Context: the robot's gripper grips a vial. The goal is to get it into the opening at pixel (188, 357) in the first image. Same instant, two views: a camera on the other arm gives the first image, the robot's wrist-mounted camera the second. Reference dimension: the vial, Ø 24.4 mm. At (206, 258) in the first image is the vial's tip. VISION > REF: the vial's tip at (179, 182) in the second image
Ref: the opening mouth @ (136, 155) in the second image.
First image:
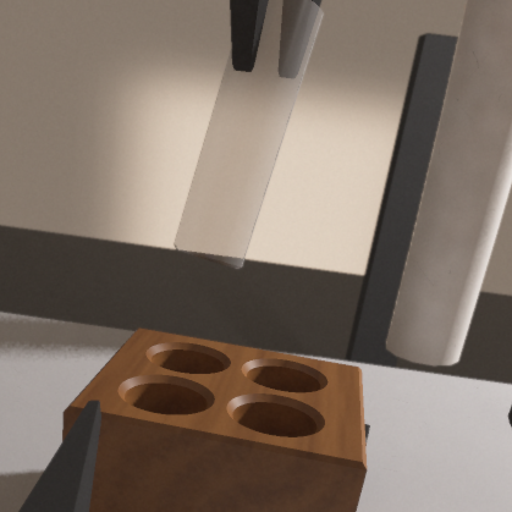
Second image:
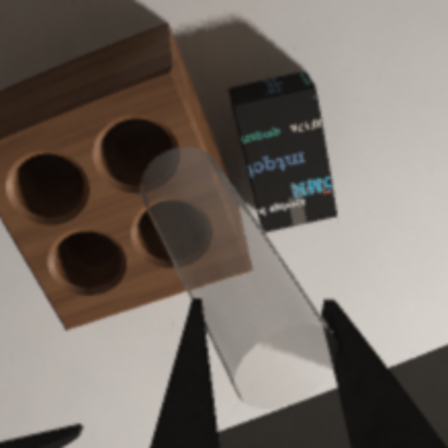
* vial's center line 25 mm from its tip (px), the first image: (229, 184)
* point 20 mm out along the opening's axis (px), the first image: (195, 300)
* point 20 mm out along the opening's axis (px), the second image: (135, 181)
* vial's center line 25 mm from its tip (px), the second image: (206, 227)
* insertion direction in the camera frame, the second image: [0.00, -0.63, 0.78]
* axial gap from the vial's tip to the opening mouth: 30.8 mm
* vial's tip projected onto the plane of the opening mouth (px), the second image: (176, 140)
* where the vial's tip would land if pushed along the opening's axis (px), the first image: (196, 344)
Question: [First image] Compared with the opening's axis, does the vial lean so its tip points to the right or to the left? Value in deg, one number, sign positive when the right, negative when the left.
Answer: -10
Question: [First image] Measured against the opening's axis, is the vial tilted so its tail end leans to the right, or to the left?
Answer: right
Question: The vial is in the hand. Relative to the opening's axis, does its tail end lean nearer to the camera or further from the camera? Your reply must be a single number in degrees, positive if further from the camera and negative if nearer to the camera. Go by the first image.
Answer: +11
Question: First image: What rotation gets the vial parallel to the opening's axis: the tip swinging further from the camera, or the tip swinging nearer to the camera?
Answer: further
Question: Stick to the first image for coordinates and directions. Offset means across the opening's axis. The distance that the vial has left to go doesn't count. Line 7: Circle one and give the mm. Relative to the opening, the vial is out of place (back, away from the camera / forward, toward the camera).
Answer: Back, away from the camera, 14.0 mm
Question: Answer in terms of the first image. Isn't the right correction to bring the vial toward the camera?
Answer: Yes
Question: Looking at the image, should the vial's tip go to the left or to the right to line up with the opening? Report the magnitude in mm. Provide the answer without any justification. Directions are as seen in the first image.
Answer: left, 2.1 mm
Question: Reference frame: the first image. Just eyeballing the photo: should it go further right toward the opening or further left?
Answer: It should go further left.
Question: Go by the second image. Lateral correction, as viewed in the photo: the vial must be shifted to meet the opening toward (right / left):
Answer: Left
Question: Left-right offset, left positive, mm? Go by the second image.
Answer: -13.2 mm
